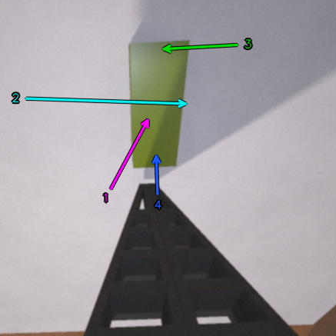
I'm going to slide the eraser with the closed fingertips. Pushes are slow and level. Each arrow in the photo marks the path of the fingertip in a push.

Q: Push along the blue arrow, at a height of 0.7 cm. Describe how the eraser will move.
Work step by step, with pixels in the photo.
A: The push goes from (157, 193) to (156, 156).
In the photo, it goes mostly up.
The center of mass is at (154, 111).
The push's line passes through the center of mass.
Pushing up, through the center of mass, slides it with almost no turn.
Answer: It slides along with almost no turn.
